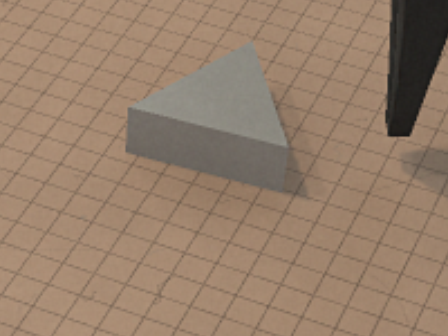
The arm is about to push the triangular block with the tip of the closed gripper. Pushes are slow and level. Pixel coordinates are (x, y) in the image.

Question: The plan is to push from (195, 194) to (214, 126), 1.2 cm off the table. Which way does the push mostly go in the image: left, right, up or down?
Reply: up

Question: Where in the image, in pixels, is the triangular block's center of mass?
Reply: (220, 120)

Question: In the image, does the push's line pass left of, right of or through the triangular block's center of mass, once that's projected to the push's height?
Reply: Through it

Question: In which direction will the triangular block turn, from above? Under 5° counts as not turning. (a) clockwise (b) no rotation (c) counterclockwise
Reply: b
